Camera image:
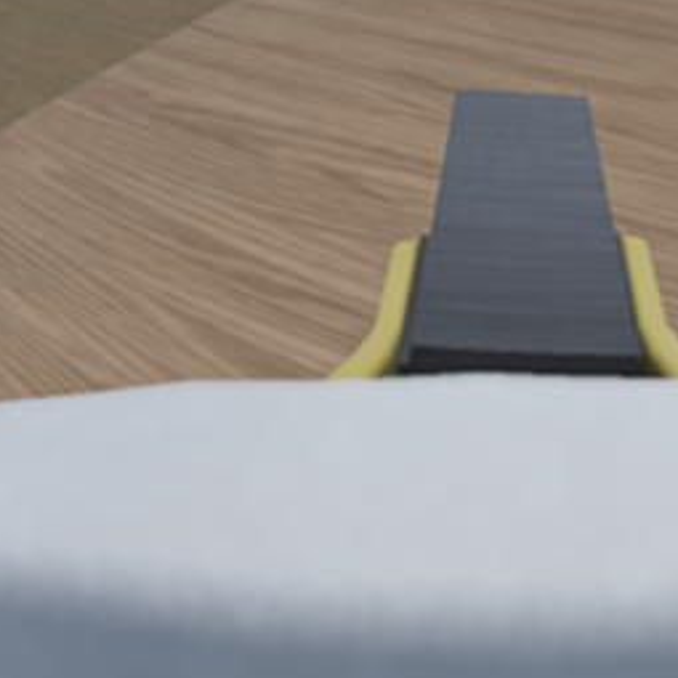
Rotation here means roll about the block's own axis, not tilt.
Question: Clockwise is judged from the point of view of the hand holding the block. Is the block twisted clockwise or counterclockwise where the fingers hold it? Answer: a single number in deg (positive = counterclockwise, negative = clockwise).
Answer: -5

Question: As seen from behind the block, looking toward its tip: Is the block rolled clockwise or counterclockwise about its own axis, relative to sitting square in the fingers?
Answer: Clockwise
